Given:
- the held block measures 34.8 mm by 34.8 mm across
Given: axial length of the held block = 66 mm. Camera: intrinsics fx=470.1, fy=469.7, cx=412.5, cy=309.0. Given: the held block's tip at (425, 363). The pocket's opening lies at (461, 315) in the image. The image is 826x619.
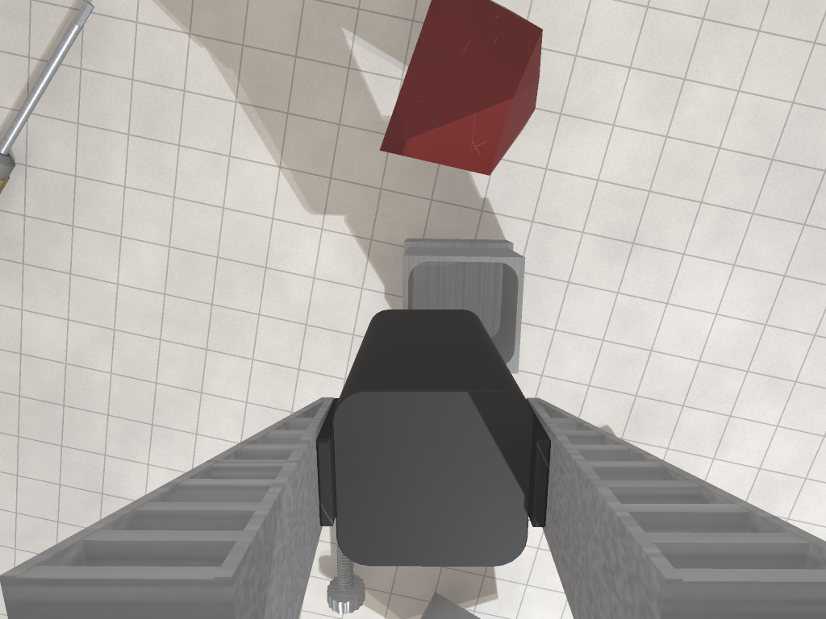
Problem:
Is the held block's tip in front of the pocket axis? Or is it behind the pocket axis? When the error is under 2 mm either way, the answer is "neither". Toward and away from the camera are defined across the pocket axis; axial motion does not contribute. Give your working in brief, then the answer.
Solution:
Tip at (425, 363), pocket at (461, 315)
Gap along the axis ≈ 13.9 mm
Pushed straight in, it lands at (426, 350)
Its miss has a component of 32.1 px away from the viewer
Scale that way ≈ 2.85 px/mm
Offset = 32.1 / 2.85 = 11.3 mm
So: behind
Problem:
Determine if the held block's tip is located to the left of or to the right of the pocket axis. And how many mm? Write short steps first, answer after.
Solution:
Tip at (425, 363), pocket at (461, 315)
Gap along the axis ≈ 13.9 mm
Pushed straight in, it lands at (426, 350)
Its miss has a component of 38.3 px to the left
Scale that way ≈ 2.96 px/mm
Offset = 38.3 / 2.96 = 12.9 mm
So: left, 12.9 mm
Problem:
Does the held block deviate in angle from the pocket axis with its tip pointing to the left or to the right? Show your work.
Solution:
Tip at (425, 363)
50 mm back along its center line: (429, 440)
If it were straight, that would be at (420, 440)
The difference has a component of 9.1 px to the right
At about 4.77 px/mm, that's 9.1 / 4.77 = 1.9 mm
Its back end leans asin(1.9 / 50) = 2° that way, so its tip points to the left
So: left
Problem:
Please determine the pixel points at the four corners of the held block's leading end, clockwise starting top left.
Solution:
(368, 309), (482, 309), (479, 415), (370, 415)
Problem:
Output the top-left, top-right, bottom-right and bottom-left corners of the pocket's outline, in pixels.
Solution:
(408, 260), (519, 262), (513, 368), (407, 365)
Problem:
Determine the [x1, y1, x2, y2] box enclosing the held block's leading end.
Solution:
[368, 309, 482, 415]
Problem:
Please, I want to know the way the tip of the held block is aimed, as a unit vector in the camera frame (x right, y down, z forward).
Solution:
[0.01, -0.21, 0.98]
